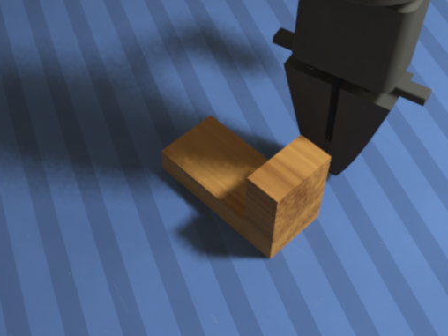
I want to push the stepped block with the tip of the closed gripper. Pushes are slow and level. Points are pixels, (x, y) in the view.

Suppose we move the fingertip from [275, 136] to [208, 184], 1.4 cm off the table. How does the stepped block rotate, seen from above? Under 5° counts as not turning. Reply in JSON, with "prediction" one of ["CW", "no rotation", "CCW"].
{"prediction": "CCW"}
